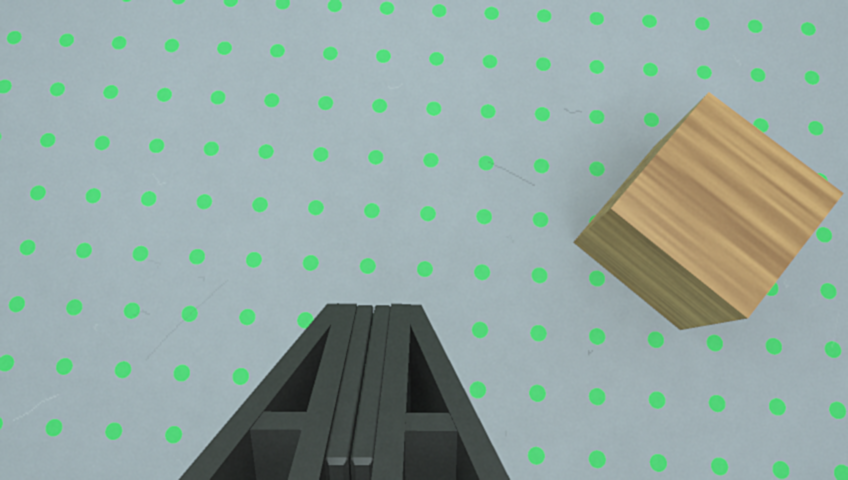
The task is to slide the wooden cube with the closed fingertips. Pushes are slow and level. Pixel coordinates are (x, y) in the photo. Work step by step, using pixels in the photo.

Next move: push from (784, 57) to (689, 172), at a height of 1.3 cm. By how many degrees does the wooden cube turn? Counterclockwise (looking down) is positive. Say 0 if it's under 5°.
Center of mass: (693, 220)
Looking along the push, its line passes 0.7 cm right of the center of mass.
Pushing on the right turns it counterclockwise.
Answer: 18
